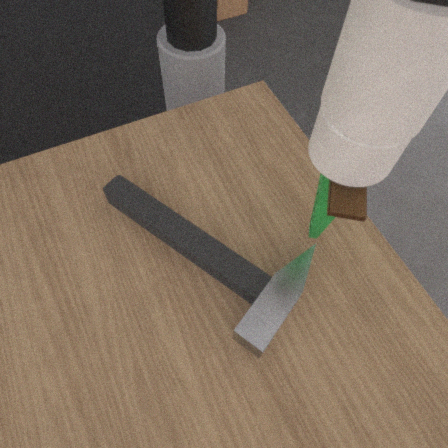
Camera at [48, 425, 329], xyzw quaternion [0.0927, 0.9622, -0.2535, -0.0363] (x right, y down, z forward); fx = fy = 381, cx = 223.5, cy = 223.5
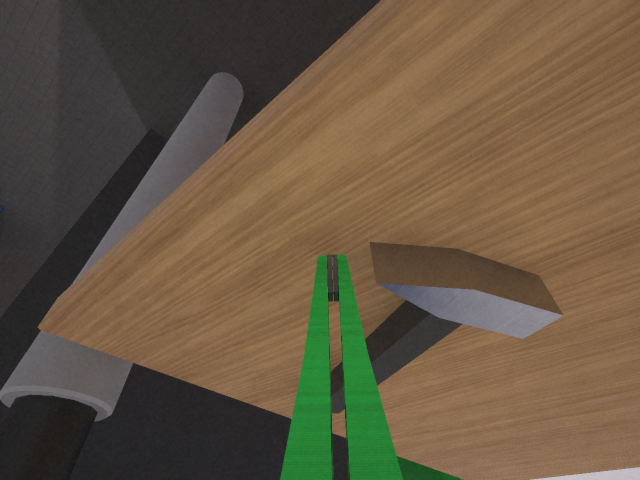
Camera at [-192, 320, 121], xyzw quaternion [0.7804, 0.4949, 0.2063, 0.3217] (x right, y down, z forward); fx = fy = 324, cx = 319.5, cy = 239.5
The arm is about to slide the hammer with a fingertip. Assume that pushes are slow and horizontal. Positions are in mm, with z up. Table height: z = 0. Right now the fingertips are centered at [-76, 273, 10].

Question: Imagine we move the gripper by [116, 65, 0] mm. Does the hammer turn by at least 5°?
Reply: Yes.

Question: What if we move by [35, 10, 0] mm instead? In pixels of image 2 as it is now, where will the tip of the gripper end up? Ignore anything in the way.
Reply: [372, 290]

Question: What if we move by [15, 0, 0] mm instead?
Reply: [343, 276]
